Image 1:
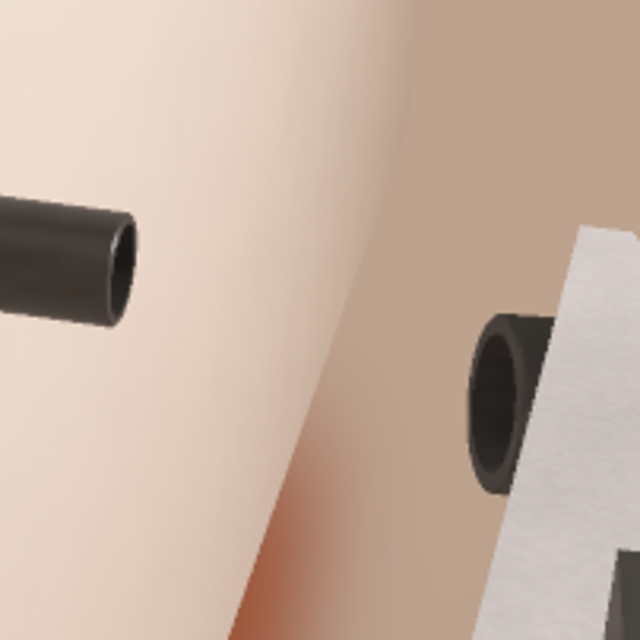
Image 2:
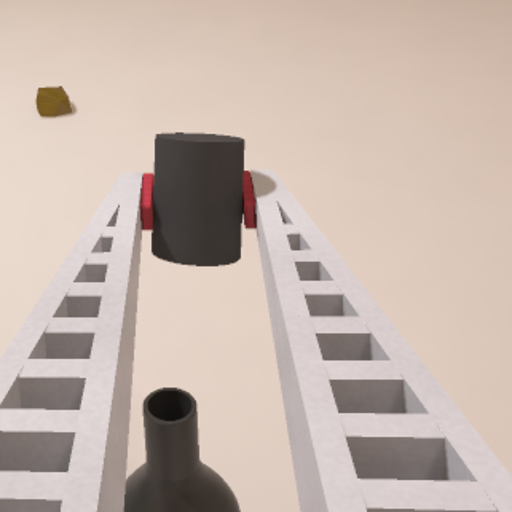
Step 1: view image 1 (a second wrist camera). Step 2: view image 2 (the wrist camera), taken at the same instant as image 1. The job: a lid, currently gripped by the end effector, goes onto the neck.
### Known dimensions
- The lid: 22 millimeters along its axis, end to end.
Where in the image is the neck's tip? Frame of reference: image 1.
[123, 270]
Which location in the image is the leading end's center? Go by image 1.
[492, 402]
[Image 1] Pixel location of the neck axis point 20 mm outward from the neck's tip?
[329, 298]
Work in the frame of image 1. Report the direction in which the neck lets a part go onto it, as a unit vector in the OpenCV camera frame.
[-0.99, -0.12, 0.09]
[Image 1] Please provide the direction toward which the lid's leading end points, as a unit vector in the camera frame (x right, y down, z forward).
[-0.97, -0.11, -0.22]
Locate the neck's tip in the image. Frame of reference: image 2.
[169, 405]
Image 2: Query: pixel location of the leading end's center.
[195, 255]
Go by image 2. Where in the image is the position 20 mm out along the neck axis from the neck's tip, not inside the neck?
[164, 320]
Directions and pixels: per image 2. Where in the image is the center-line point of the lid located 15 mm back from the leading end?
[198, 174]
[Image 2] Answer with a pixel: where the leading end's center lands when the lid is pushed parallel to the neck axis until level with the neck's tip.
[203, 417]
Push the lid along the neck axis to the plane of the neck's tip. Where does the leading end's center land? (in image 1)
[110, 348]
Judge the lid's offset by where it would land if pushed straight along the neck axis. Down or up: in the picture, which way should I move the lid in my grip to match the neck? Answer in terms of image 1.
up
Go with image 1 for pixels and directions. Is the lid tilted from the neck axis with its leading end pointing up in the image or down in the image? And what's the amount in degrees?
down, 4°
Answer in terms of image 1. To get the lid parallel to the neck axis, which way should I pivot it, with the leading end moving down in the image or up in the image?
up
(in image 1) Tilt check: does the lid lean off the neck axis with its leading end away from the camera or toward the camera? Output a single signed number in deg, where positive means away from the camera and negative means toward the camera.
-18
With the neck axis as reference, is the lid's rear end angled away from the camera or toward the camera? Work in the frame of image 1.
away
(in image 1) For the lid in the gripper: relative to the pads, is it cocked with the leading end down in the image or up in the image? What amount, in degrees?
up, 4°
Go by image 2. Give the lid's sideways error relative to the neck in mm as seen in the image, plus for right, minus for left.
+6.5 mm
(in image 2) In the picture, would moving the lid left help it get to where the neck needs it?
Yes
